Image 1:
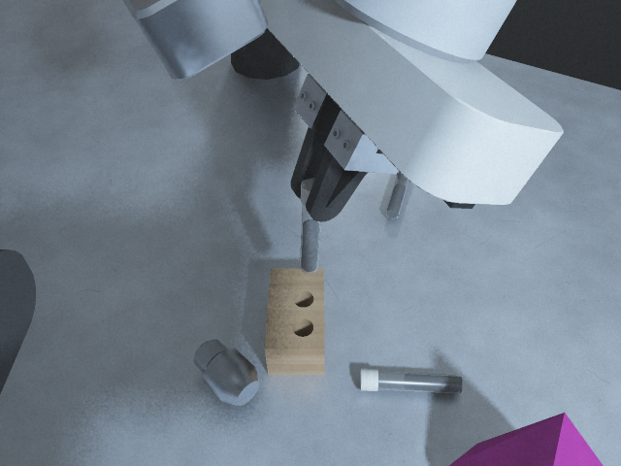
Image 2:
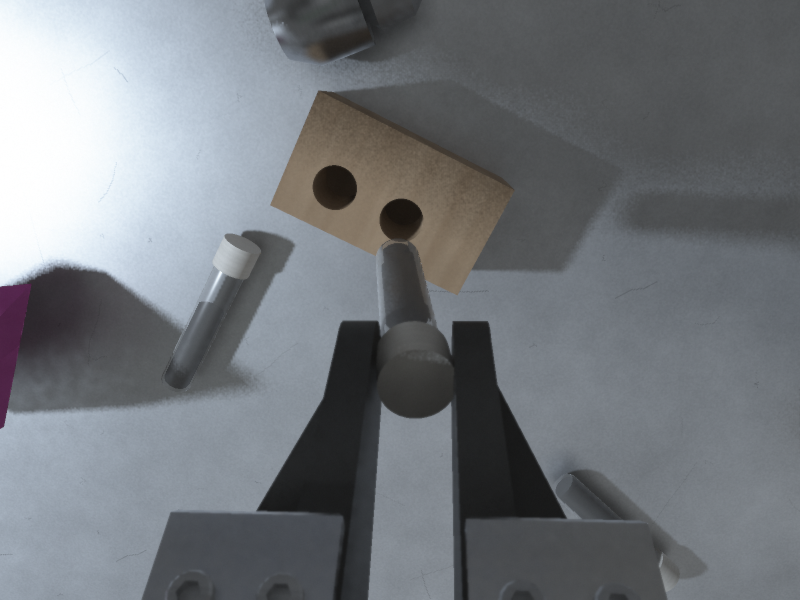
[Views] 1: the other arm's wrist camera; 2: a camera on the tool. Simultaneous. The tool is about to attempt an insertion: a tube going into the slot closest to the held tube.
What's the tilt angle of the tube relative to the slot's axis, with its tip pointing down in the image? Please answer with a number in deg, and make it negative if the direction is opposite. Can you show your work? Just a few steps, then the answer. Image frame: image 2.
Tip at (397, 257)
50 mm back along its center line: (417, 384)
If it were straight, that would be at (382, 349)
The difference has a component of 36.1 px down in the image
At about 6.85 px/mm, that's 36.1 / 6.85 = 5.3 mm
Its rear end leans asin(5.3 / 50) = 6° that way, so its tip points up in the image
Final answer: -6
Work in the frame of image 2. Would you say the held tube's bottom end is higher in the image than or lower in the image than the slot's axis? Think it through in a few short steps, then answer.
Tip at (397, 257), slot at (401, 220)
Gap along the axis ≈ 23.6 mm
Pushed straight in, it lands at (401, 234)
Its miss has a component of 13.8 px down in the image
Scale that way ≈ 4.03 px/mm
Offset = 13.8 / 4.03 = 3.4 mm
Final answer: lower
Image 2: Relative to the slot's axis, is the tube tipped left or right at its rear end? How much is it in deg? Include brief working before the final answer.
Tip at (397, 257)
50 mm back along its center line: (417, 384)
If it were straight, that would be at (382, 349)
The difference has a component of 34.8 px right
At about 7.45 px/mm, that's 34.8 / 7.45 = 4.7 mm
Its rear end leans asin(4.7 / 50) = 5° that way, so its tip points left
Final answer: right, 5°
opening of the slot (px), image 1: (303, 299)
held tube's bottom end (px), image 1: (308, 268)
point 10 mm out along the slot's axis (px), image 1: (303, 287)
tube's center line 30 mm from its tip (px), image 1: (311, 220)
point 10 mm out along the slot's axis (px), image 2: (399, 228)
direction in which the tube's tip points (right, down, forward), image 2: [-0.06, -0.41, 0.91]
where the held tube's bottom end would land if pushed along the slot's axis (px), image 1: (309, 296)
